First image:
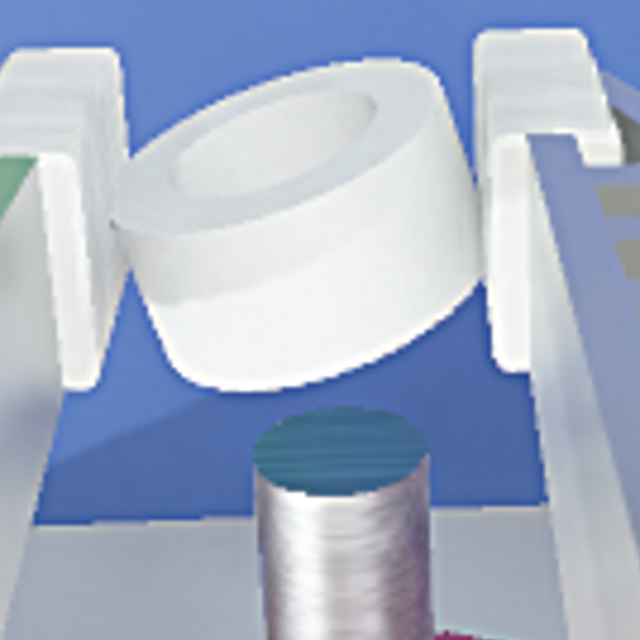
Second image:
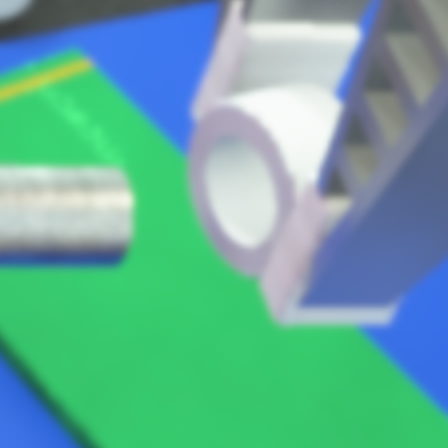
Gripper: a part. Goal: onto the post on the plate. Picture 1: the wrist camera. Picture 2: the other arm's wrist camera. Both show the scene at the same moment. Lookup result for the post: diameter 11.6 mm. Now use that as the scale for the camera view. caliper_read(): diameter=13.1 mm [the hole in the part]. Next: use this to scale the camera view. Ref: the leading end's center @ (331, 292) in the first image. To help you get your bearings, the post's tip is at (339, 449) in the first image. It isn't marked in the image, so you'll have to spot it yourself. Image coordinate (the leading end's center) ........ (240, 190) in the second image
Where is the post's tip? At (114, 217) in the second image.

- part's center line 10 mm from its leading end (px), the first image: (275, 150)
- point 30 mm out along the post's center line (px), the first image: (315, 17)
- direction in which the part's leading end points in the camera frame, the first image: [0.31, 0.88, 0.35]
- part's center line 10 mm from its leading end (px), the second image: (311, 172)
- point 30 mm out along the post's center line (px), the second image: (356, 218)
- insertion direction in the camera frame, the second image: [-0.99, -0.01, -0.15]
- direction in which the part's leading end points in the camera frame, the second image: [-0.92, 0.21, -0.32]
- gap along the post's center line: 13.8 mm
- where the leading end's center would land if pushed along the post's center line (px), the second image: (125, 189)
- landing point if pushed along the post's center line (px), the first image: (342, 489)

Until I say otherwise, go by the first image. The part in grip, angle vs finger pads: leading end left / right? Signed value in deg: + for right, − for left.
16

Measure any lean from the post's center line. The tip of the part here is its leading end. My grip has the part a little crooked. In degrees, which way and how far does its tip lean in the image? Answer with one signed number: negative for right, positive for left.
-16°

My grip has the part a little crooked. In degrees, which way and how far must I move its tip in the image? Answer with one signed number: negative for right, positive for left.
16°

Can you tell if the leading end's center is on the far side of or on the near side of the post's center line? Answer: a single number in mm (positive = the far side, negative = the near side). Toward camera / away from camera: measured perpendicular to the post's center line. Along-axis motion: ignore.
-4.9

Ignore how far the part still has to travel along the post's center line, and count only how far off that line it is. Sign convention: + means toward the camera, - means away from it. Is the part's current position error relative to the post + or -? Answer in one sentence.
The error is +.

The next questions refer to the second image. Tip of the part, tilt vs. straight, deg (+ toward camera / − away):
10°

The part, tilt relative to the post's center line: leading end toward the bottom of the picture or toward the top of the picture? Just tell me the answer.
down

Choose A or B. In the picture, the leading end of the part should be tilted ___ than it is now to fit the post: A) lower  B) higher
B
